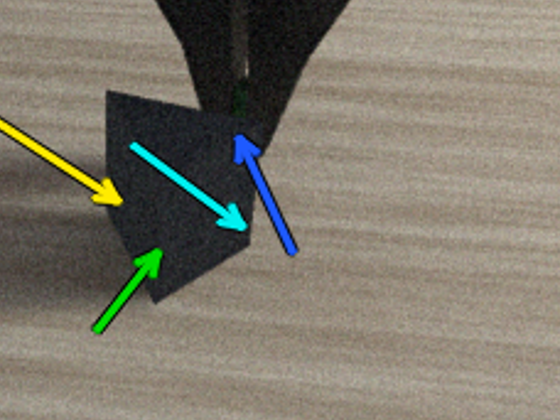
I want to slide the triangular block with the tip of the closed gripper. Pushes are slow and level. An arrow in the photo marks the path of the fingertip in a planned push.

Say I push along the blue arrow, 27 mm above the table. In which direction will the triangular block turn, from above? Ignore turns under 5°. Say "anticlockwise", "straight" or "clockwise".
anticlockwise
